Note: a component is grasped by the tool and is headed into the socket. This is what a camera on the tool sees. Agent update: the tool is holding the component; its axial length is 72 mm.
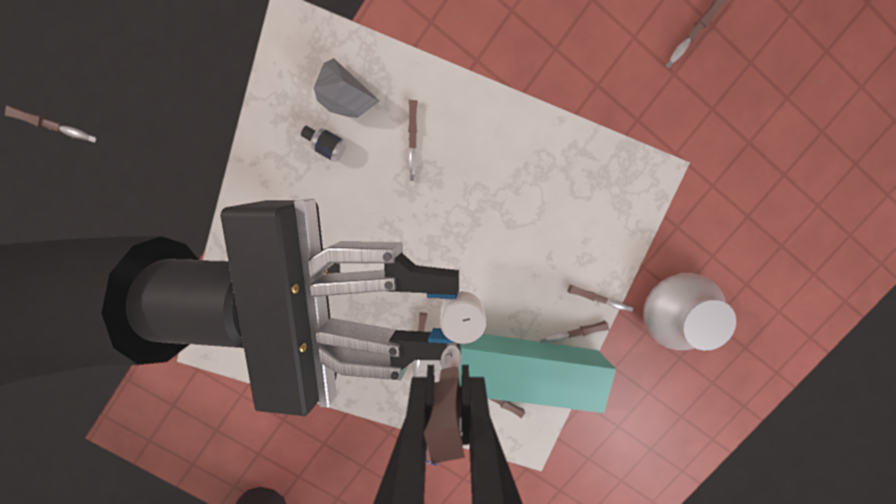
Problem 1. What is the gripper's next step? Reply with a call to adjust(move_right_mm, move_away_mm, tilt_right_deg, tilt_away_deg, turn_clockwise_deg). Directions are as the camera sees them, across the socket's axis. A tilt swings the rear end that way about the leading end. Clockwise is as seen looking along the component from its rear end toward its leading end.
adjust(7.6, -0.7, 2, 7, 0)
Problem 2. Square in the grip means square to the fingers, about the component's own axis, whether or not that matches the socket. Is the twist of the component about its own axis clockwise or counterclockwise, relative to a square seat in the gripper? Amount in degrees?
Unclear from this view: probably between 11 degrees clockwise and 22 degrees counterclockwise. A closer look or another angle would help.
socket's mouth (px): (466, 319)
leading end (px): (452, 343)
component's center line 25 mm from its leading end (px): (450, 366)
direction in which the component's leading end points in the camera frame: [0.04, -0.09, 1.00]
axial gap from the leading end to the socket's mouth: 23.5 mm
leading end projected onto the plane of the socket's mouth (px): (451, 322)
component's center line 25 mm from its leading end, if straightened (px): (452, 374)
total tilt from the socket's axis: 7 degrees
